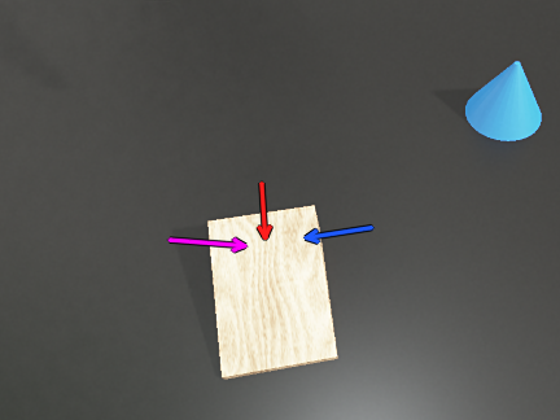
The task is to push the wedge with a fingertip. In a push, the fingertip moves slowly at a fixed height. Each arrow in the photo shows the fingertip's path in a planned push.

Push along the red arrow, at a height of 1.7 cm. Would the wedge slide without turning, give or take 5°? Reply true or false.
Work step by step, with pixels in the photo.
The push goes from (261, 183) to (265, 237).
In the photo, it goes mostly down.
The center of mass is at (271, 275). Projected to the push's height, it's at (267, 264).
The push's line passes through the center of mass.
Pushing down, through the center of mass, slides it with almost no turn.
Answer: true
